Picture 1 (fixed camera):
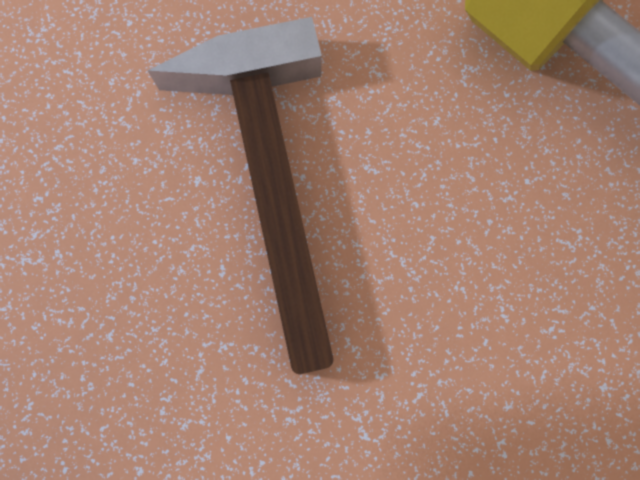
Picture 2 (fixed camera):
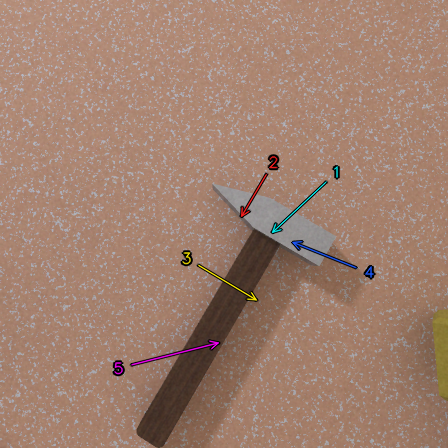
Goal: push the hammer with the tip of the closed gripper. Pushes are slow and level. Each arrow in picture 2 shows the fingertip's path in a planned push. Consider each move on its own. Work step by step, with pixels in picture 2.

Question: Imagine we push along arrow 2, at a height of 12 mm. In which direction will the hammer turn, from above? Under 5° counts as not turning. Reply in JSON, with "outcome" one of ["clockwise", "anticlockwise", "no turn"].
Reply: Center of mass: [271, 236]
Path: [266, 174] to [241, 216]
Looking along the push, its line passes 24 mm right of the center of mass.
Pushing on the right turns it counterclockwise.
Answer: {"outcome": "anticlockwise"}

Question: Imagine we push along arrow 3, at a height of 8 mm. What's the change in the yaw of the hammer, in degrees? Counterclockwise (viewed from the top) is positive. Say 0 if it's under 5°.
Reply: Center of mass: [271, 236]
Path: [198, 265] to [256, 299]
Looking along the push, its line passes 41 mm right of the center of mass.
Pushing on the right turns it counterclockwise.
Answer: 38
